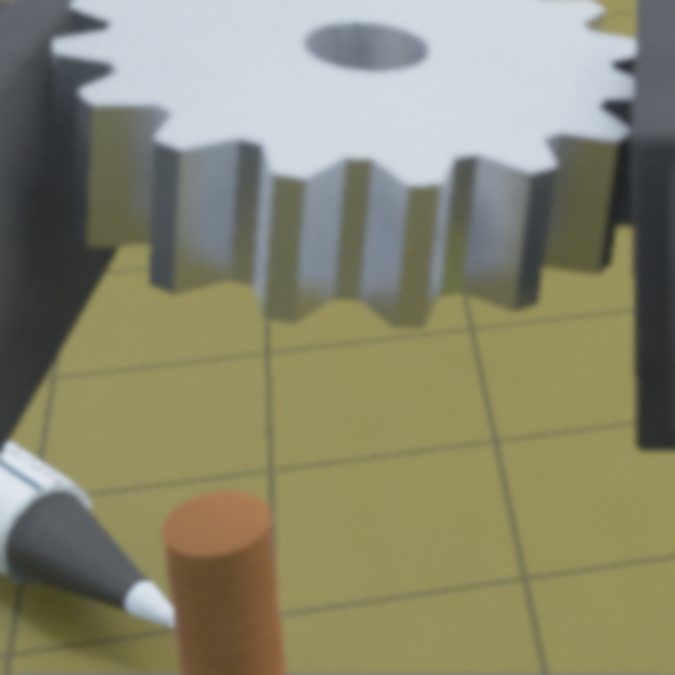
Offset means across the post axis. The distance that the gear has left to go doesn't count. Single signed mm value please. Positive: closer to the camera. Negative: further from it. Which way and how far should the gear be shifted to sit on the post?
-8.6
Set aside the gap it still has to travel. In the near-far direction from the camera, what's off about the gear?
It's too near the camera.
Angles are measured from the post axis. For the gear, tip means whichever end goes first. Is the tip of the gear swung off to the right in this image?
No.
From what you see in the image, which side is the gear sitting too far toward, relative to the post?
The right
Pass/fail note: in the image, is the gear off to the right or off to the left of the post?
Off to the right
